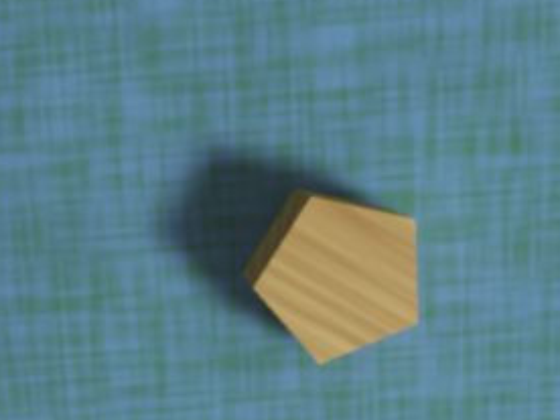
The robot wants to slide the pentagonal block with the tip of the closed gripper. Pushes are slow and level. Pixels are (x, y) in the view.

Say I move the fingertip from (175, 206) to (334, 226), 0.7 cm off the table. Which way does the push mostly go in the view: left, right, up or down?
right

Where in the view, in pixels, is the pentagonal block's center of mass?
(334, 272)

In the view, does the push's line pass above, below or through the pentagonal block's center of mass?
Above it

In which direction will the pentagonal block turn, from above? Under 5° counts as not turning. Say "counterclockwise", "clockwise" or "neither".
clockwise
